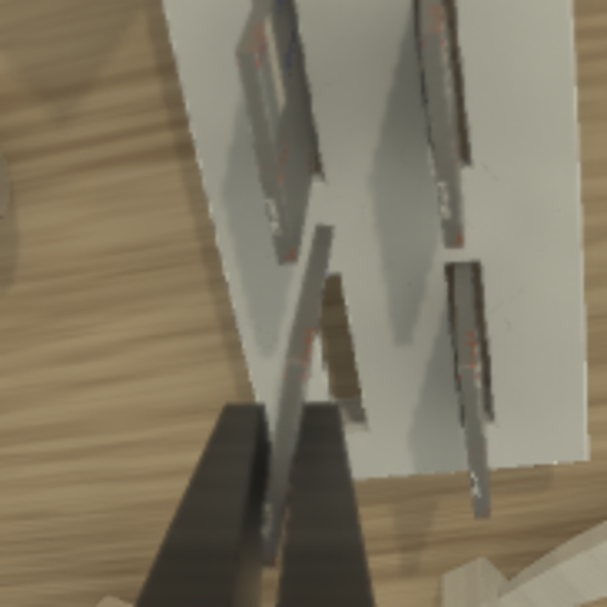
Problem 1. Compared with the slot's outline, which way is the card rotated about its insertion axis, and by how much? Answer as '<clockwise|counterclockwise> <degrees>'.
clockwise 17
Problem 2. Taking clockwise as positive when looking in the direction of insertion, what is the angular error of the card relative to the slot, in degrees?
17°
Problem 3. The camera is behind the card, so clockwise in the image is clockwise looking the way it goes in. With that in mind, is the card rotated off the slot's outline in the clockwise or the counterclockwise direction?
It's rotated off in the clockwise direction.
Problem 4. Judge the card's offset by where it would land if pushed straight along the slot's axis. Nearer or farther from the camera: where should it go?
farther
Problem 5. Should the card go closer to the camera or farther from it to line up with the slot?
Farther
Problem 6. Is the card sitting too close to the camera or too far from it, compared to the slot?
Too close
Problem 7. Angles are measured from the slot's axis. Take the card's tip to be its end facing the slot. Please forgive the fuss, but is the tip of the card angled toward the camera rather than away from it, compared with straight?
No
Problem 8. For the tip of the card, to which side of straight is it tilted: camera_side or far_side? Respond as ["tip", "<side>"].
["tip", "far_side"]
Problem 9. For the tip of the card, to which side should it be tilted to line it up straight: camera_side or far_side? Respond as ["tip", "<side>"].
["tip", "camera_side"]
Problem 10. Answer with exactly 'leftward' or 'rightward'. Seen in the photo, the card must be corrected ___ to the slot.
rightward
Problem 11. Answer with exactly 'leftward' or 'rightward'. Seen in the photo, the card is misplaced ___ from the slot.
leftward
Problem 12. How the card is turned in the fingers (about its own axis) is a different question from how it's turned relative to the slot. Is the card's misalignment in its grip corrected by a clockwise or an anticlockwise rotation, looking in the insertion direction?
Anticlockwise
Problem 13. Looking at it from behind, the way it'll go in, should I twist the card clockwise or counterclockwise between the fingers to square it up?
counterclockwise
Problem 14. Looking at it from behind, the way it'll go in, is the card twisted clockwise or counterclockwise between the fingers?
clockwise
